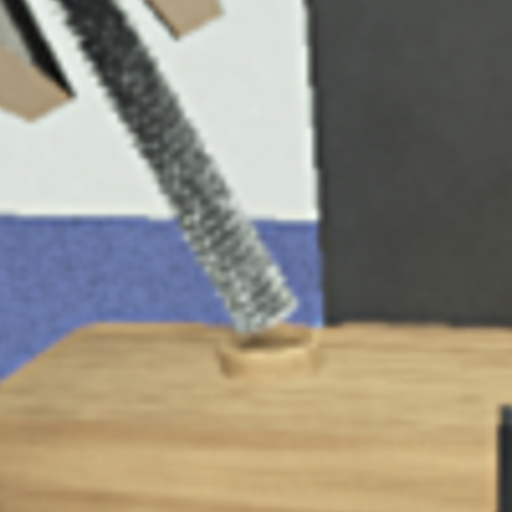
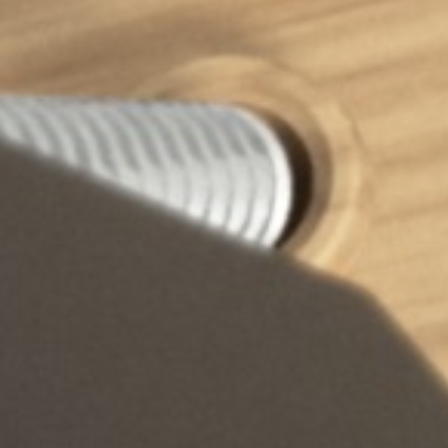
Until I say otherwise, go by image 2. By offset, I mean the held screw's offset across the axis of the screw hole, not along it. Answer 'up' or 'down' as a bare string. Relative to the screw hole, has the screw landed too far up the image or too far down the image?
down
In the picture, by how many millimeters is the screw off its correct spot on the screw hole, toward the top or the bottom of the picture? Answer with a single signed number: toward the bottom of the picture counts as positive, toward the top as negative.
+1.7 mm
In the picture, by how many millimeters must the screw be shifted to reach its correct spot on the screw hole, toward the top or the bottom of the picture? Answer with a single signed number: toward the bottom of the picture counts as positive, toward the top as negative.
-1.7 mm
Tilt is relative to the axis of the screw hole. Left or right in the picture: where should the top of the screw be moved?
Right
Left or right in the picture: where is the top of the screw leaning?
Left
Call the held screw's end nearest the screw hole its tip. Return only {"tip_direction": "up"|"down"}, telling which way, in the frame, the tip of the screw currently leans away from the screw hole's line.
{"tip_direction": "up"}
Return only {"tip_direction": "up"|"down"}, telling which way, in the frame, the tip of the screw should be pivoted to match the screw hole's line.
{"tip_direction": "down"}
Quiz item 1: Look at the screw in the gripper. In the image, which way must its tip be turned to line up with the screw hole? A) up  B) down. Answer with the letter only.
B
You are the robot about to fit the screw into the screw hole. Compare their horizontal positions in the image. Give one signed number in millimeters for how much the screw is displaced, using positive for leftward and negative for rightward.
-0.9 mm
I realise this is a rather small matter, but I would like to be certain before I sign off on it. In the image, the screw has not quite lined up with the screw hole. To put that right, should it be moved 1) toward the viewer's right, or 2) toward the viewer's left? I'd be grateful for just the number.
2
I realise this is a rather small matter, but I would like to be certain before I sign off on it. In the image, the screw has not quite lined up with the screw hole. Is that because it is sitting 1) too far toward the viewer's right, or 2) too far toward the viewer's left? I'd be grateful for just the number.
1
